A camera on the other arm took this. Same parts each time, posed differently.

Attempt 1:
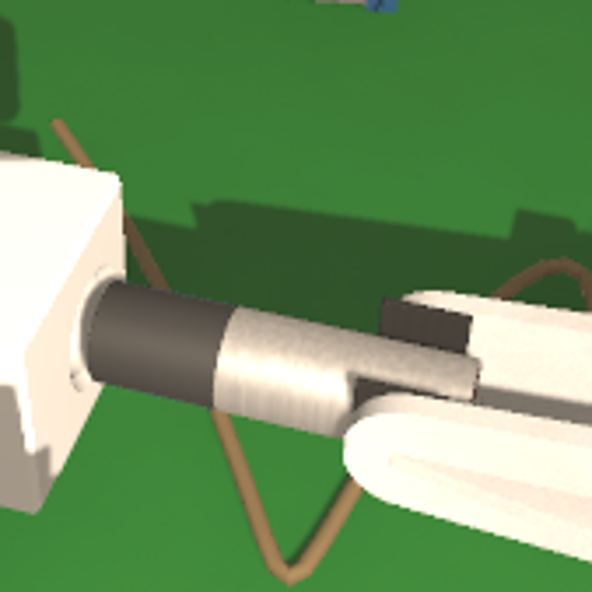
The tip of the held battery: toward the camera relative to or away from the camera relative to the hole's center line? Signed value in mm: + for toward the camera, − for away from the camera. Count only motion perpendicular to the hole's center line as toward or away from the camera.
0
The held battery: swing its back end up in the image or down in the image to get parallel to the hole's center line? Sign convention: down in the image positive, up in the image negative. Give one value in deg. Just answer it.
0
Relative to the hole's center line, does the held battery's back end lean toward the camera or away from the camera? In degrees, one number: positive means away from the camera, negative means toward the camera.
0
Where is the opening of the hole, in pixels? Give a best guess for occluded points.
(93, 327)
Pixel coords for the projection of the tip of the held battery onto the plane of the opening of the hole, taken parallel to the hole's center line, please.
(93, 327)

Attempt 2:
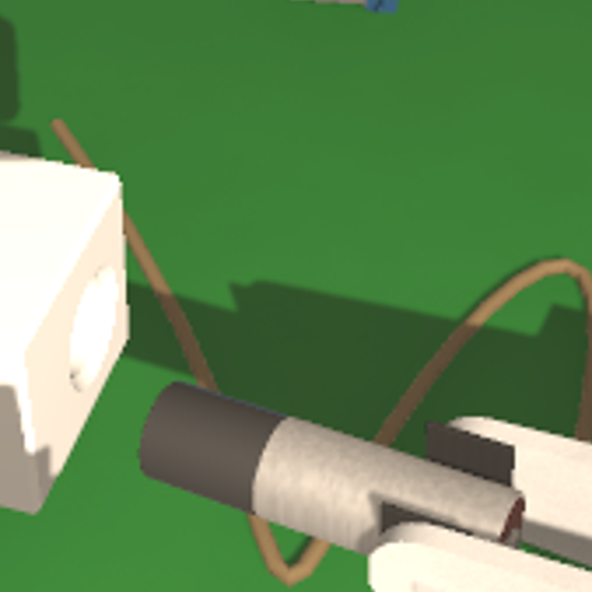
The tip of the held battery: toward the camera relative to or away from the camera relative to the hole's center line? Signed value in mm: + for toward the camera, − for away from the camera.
-12
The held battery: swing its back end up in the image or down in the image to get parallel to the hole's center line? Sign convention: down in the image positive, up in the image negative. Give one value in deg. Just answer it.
-5
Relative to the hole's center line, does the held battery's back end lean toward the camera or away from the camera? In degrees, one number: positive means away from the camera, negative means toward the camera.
-11
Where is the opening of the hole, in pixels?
(93, 327)
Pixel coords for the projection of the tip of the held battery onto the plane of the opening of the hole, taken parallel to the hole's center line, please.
(92, 411)

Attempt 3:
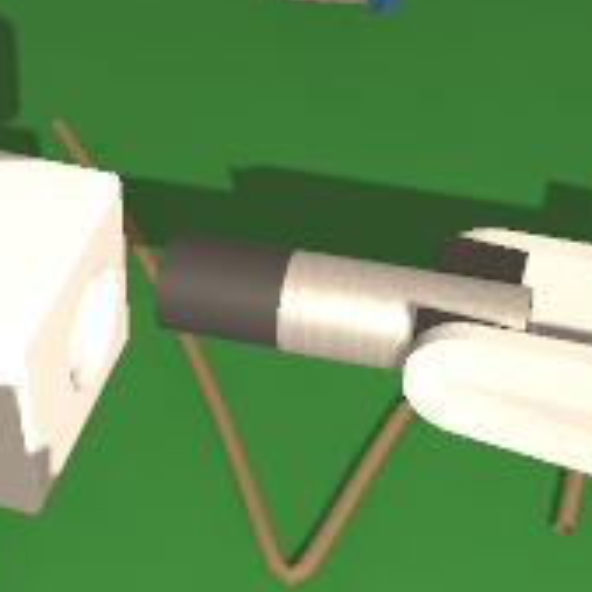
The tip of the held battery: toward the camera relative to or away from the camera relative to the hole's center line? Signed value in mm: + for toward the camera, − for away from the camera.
-11
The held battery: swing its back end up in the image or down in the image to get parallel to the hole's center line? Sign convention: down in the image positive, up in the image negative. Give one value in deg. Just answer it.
3
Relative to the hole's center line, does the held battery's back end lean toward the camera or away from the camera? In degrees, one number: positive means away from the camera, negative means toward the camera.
-1
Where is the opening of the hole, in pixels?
(93, 327)
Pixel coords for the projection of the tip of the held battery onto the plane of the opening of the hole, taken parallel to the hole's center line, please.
(124, 270)

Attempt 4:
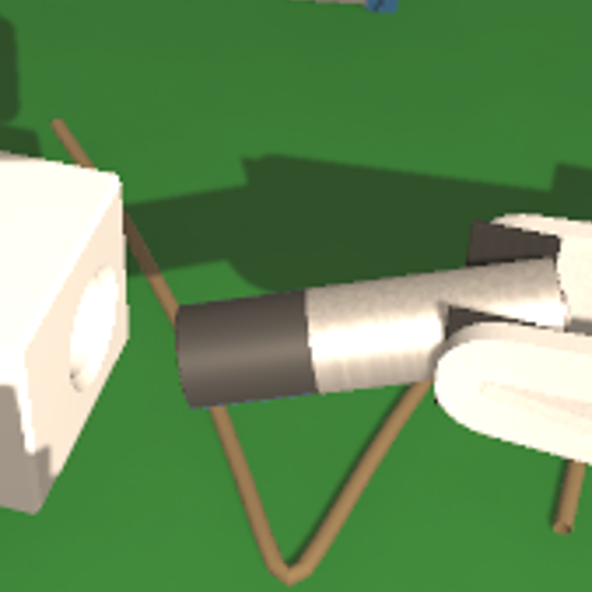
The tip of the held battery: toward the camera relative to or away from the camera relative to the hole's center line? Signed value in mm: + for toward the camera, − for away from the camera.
-2
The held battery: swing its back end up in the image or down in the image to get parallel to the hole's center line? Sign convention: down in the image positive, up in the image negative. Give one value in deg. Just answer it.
20
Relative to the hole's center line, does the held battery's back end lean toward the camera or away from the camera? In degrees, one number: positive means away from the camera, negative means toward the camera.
3
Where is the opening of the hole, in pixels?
(93, 327)
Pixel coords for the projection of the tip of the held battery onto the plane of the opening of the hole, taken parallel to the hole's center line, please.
(95, 337)

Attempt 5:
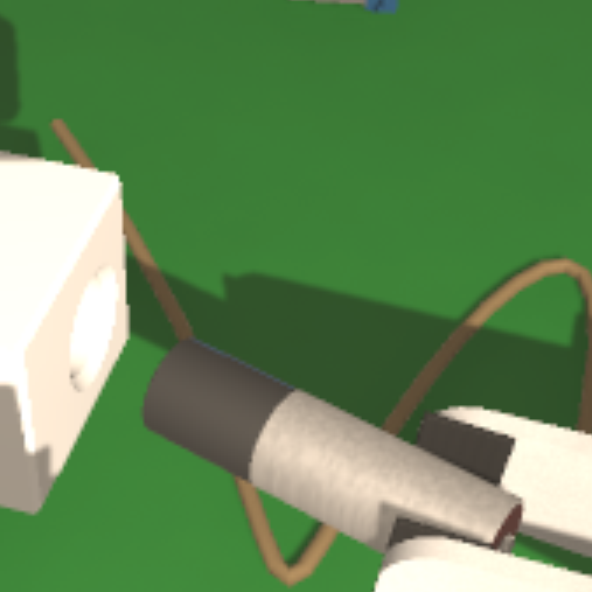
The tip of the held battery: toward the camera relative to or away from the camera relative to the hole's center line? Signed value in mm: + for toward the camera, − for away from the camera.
-8
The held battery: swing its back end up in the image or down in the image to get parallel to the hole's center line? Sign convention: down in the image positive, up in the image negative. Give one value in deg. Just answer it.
-13
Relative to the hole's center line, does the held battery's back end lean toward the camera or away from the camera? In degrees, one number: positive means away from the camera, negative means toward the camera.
-12
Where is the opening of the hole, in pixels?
(93, 327)
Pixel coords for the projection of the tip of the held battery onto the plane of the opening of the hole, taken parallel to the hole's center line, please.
(98, 366)

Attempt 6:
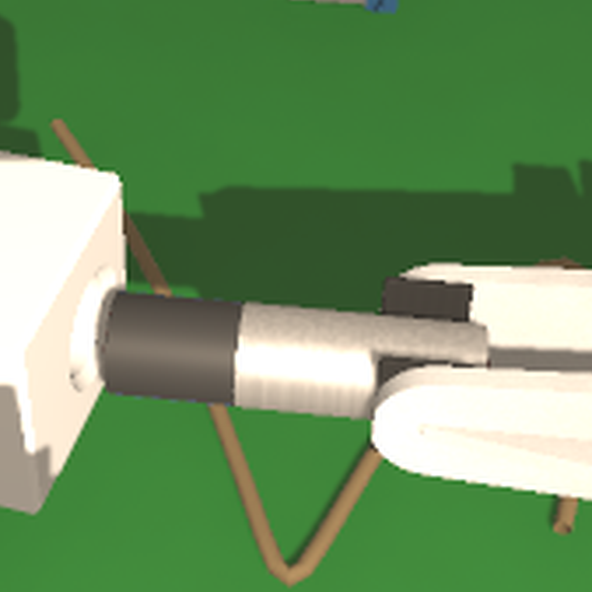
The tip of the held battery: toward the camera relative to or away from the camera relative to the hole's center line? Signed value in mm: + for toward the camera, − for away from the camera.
-2
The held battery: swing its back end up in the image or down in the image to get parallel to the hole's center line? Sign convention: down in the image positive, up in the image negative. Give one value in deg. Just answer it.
7
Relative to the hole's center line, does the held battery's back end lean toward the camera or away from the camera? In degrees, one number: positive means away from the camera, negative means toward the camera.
7
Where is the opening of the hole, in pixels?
(93, 327)
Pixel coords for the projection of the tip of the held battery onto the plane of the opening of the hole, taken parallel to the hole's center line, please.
(94, 338)

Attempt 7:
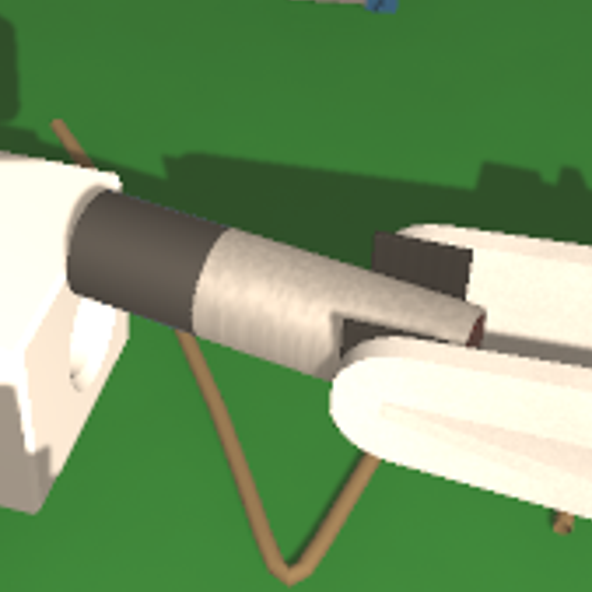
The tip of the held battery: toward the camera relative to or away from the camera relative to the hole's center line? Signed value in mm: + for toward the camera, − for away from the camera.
16
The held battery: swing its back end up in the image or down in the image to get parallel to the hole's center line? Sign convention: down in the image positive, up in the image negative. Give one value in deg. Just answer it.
-6
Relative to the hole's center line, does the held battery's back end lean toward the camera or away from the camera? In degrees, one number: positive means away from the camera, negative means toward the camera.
-6
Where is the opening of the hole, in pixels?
(93, 327)
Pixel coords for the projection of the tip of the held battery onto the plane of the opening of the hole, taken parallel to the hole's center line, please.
(84, 240)

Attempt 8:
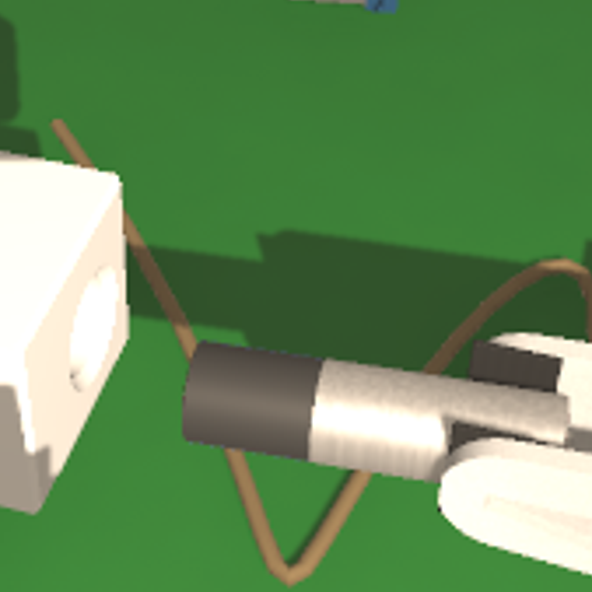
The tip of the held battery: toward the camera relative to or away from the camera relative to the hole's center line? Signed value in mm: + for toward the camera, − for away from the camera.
-8
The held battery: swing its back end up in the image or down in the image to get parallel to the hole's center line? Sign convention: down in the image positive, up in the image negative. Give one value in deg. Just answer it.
4
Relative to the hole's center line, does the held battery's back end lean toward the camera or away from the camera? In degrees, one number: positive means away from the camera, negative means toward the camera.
1
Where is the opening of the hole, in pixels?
(93, 327)
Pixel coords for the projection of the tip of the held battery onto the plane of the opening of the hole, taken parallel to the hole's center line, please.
(97, 368)
